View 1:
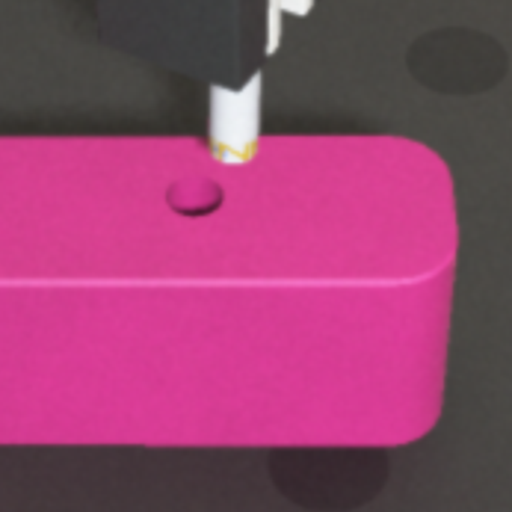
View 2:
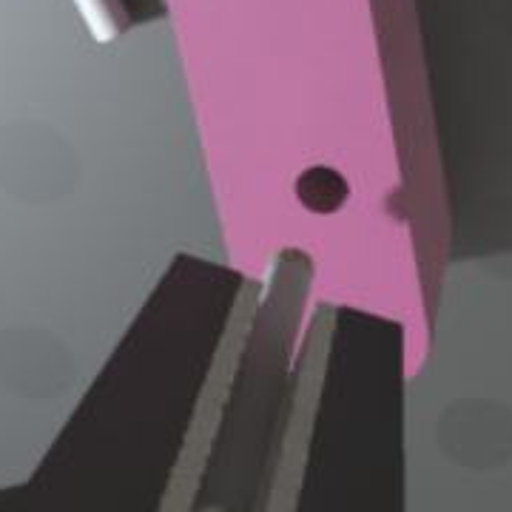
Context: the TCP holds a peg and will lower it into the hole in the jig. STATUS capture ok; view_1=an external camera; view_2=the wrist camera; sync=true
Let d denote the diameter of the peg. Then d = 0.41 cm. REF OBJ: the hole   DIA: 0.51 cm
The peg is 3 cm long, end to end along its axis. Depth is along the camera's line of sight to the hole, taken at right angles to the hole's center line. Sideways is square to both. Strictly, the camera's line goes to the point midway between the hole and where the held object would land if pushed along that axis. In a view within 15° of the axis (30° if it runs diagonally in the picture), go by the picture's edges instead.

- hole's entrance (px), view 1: (194,195)
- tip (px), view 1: (233,149)
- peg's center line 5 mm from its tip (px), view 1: (234,103)
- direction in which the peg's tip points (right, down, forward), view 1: [0.03, 0.76, 0.65]
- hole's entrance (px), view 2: (322,190)
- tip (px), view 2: (292,266)
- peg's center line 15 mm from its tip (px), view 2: (259,376)
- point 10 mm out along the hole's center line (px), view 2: (299,246)
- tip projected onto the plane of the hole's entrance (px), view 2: (309,223)
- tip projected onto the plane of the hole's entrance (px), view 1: (233,210)
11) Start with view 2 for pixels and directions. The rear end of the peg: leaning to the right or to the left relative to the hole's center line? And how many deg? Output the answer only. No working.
right, 3°
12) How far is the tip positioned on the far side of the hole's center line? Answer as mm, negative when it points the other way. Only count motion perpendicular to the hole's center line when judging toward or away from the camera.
3.8
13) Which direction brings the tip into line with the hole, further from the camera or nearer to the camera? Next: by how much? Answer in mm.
nearer, 3.8 mm
